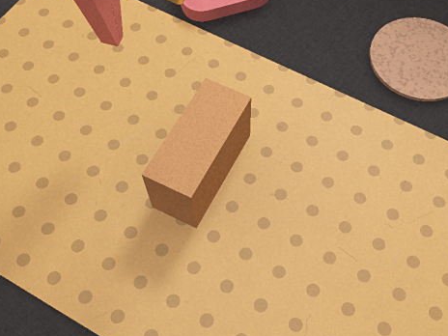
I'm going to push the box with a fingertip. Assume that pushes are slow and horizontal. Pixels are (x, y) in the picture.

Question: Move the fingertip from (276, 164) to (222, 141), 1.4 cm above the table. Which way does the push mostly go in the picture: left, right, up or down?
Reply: left

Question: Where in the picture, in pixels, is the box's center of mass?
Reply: (201, 153)

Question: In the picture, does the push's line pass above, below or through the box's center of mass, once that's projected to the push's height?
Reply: Above it

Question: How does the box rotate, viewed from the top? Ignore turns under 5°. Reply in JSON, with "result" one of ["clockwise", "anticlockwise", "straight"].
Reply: {"result": "anticlockwise"}
